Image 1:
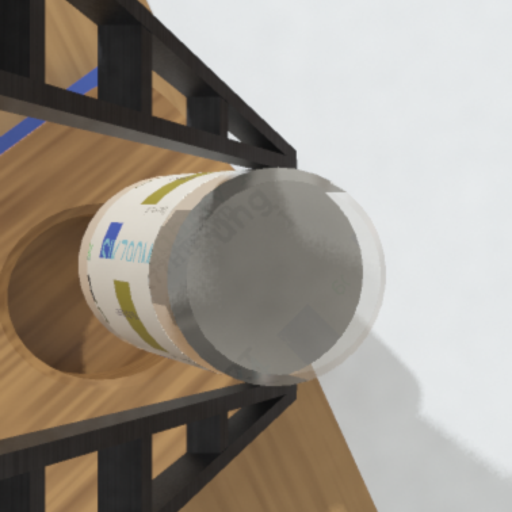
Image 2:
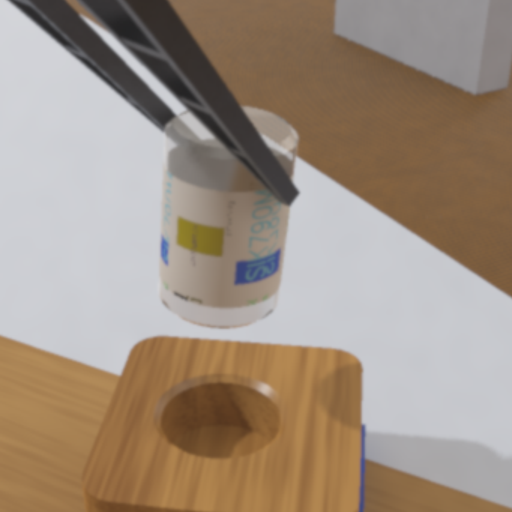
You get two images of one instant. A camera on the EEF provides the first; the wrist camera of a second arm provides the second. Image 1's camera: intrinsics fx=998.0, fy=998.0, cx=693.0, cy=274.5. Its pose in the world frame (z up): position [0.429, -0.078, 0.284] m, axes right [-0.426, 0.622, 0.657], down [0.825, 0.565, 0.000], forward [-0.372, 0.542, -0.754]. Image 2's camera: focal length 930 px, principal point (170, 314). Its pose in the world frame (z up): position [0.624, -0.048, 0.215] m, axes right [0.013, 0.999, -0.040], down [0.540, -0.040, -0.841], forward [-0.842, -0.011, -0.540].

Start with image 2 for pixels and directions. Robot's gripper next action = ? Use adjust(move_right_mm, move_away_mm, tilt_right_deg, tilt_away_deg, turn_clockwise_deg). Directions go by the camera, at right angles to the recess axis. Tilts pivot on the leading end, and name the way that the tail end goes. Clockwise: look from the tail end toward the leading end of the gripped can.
adjust(0.2, -8.2, -5, 0, 0)
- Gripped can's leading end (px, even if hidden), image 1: (177, 264)
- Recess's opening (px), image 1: (109, 296)
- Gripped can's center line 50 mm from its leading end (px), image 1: (284, 277)
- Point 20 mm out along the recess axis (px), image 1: (131, 298)
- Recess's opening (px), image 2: (220, 413)
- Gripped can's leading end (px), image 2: (218, 299)
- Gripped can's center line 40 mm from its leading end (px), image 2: (228, 169)
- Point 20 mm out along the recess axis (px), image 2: (219, 359)
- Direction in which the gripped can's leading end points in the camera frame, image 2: [-0.04, 0.84, 0.54]
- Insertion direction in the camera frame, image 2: [0.04, 0.84, 0.54]
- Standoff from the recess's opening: 35.2 mm
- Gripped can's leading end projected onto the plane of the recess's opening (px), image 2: (219, 396)
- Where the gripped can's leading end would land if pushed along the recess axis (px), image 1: (134, 265)
